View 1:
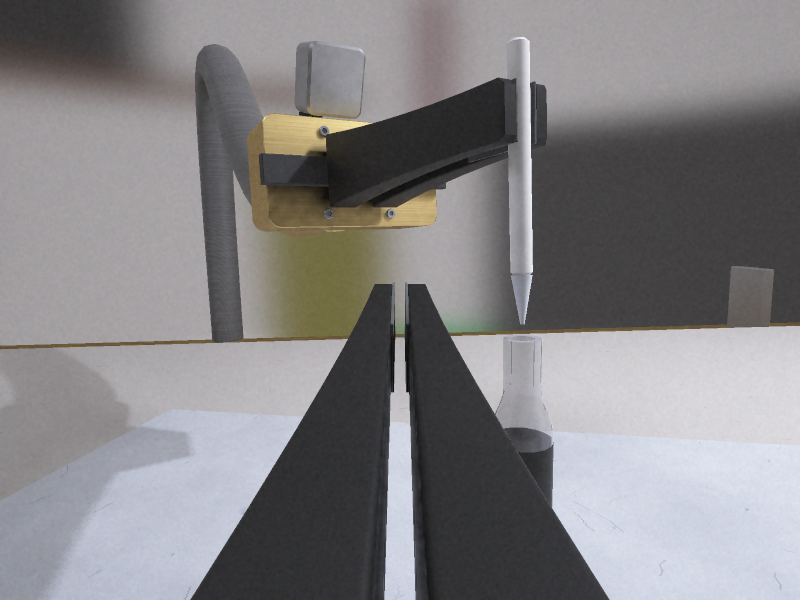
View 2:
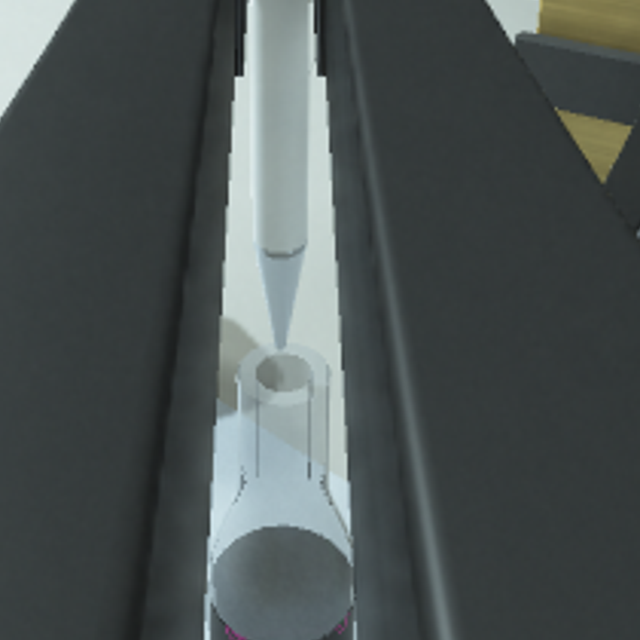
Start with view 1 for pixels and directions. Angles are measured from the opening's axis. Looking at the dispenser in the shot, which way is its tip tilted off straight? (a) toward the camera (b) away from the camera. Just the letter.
a
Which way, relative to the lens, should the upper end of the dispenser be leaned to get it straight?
Toward the lens
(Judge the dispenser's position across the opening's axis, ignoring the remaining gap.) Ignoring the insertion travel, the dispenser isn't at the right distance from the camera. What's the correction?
Bring it closer to the camera.
